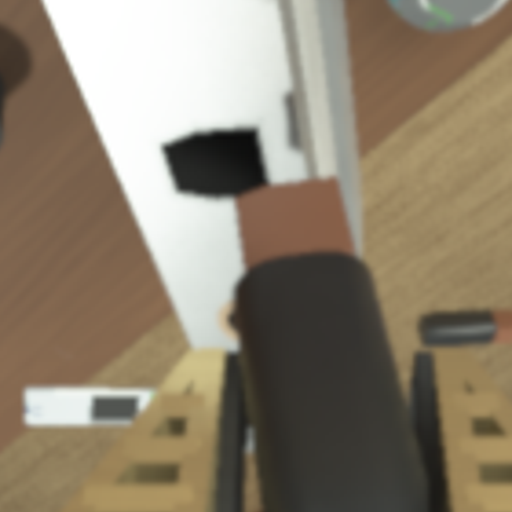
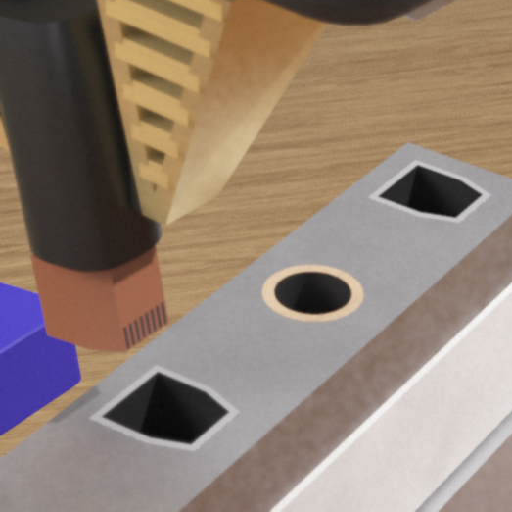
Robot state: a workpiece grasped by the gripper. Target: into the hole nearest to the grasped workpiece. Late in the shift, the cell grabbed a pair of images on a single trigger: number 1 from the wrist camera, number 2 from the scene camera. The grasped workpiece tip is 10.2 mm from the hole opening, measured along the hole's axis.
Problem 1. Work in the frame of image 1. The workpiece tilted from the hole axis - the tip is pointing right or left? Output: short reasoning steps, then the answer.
Tip at [286, 216]
30 mm back along its center line: [323, 397]
If it were straight, that would be at [280, 405]
The difference has a component of 42.0 px right
At about 8.42 px/mm, that's 42.0 / 8.42 = 5.0 mm
Its tail end leans asin(5.0 / 30) = 10° that way, so its tip points left
Answer: Left
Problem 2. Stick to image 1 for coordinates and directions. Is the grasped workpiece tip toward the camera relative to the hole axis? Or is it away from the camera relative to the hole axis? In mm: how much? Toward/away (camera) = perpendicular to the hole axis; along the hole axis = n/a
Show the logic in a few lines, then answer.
Image 1: tip at [286, 216], hole at [216, 165]
Image 2: tip at [113, 327], hole at [169, 411]
Let g be the gap along the axis, d the offset away from image 1's camera, and s the offset to the right in image 1
s ≈ 10.2 mm
In image 1 it looks 5.4 mm out along the axis: 0.7 g + 0.72 d - 0.04 s = 5.4
In image 2 it looks -8.1 mm across the axis (right is positive): 0.76 d - 0.65 s = -8.1
Solving: g = 10.3 mm, d = -1.9 mm
Answer: Toward, 1.9 mm
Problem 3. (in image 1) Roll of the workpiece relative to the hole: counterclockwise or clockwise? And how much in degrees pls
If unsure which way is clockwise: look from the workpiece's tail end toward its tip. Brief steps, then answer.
Across its tip, its midline runs from [236, 222] to [336, 210]
Matched to the hole, that would run from [237, 226] to [336, 206]
So it's rolled about 6° clockwise
Answer: Clockwise, 6 degrees
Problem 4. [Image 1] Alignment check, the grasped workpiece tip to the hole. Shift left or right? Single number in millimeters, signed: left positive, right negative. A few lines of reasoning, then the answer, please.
Tip at [286, 216], hole at [216, 165]
Gap along the axis ≈ 10.2 mm
Pushed straight in, it lands at [288, 162]
Its miss has a component of 71.9 px right
Scale that way ≈ 7.03 px/mm
Offset = 71.9 / 7.03 = 10.2 mm
Answer: +10.2
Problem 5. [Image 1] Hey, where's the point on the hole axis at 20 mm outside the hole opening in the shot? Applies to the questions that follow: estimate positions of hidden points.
[206, 275]
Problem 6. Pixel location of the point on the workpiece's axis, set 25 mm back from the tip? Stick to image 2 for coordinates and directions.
[83, 172]
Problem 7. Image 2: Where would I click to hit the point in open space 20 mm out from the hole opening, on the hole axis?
[169, 296]
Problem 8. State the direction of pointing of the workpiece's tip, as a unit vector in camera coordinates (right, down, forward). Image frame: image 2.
[0.08, 0.88, 0.47]
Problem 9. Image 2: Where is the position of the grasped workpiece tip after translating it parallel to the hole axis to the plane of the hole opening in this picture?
[114, 384]
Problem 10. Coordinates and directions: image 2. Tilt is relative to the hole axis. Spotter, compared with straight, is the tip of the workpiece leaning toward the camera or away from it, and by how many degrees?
Toward the camera, 5°
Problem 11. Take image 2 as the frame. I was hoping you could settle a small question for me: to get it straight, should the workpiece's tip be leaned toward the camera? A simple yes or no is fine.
No
